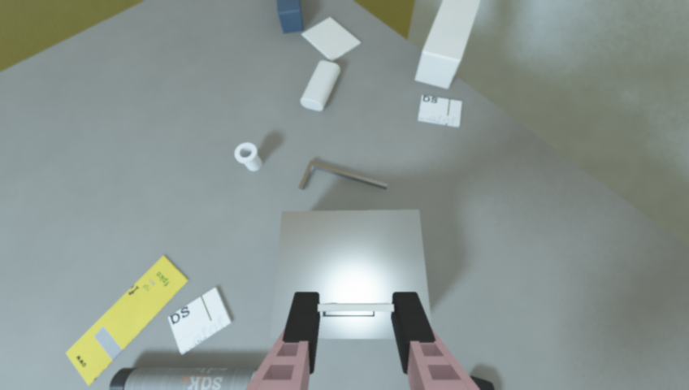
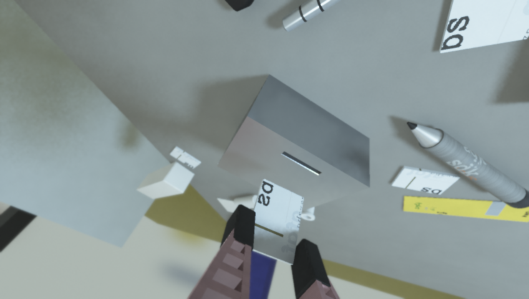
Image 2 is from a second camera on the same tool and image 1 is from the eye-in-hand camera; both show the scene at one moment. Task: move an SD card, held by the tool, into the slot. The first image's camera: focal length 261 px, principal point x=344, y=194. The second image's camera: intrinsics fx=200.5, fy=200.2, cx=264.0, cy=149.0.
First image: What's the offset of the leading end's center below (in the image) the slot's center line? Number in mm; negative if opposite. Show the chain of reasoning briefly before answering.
Leading end at x=359, y=305, slot at x=348, y=312
Gap along the axis ≈ 17.2 mm
Pushed straight in, it lands at x=358, y=304
Its miss has a component of 8.8 px toward the top of the picture
Scale that way ≈ 2.24 px/mm
Offset = 8.8 / 2.24 = 3.9 mm
Final answer: -3.9

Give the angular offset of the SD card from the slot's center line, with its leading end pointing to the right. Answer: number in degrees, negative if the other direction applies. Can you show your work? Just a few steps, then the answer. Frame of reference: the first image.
Leading end at x=359, y=305
30 mm back along its center line: x=355, y=307
If it were straight, that would be at x=360, y=307
The difference has a component of 4.4 px to the left
At about 3.12 px/mm, that's 4.4 / 3.12 = 1.4 mm
Its rear end leans asin(1.4 / 30) = 3° that way, so its leading end points to the right
Final answer: 3

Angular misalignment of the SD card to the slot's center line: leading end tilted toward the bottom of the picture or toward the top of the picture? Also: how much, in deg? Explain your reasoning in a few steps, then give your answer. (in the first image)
Leading end at x=359, y=305
30 mm back along its center line: x=355, y=307
If it were straight, that would be at x=360, y=307
The difference has a component of 0.1 px toward the top of the picture
At about 3.39 px/mm, that's 0.1 / 3.39 = 0.0 mm
Its rear end leans asin(0.0 / 30) = 0° that way
Final answer: 0 degrees

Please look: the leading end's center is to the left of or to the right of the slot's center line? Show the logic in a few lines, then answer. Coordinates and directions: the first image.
Leading end at x=359, y=305, slot at x=348, y=312
Gap along the axis ≈ 17.2 mm
Pushed straight in, it lands at x=358, y=304
Its miss has a component of 10.1 px to the right
Scale that way ≈ 2.05 px/mm
Offset = 10.1 / 2.05 = 4.9 mm
Final answer: right
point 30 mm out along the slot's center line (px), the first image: x=346, y=317
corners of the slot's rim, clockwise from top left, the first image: x=322, y=309, x=374, y=309, x=374, y=316, x=322, y=316
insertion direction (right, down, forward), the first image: [0.04, 0.36, 0.93]
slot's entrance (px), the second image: x=302, y=163
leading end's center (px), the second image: x=283, y=188
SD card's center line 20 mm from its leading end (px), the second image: x=274, y=227
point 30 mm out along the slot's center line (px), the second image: x=289, y=214
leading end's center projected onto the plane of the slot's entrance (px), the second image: x=290, y=162

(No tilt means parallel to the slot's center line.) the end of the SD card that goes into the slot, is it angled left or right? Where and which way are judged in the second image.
left

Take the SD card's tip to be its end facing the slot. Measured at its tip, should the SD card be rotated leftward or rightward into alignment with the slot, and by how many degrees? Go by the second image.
Rightward, 2°
